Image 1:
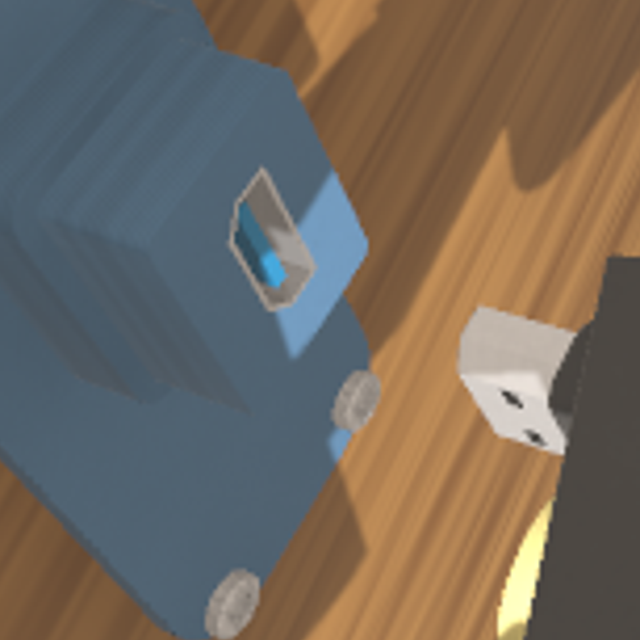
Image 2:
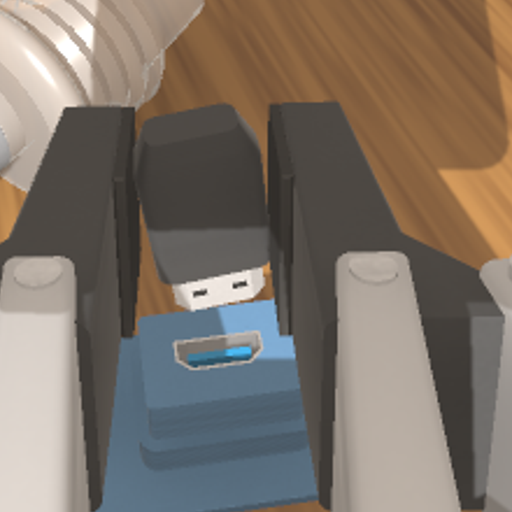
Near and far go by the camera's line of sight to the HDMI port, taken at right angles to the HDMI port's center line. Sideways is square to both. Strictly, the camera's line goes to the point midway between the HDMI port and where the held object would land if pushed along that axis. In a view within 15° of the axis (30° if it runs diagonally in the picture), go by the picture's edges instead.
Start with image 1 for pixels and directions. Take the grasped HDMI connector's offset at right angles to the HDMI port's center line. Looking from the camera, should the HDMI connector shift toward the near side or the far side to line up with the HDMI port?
Far side
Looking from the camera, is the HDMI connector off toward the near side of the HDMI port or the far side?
Near side
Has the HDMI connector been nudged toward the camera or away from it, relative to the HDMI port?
Toward it
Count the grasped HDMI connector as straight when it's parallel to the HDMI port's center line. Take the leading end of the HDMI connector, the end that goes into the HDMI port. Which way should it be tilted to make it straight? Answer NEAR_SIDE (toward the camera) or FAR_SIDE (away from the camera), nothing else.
NEAR_SIDE
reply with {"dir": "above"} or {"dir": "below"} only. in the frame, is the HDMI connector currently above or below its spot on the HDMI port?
{"dir": "below"}
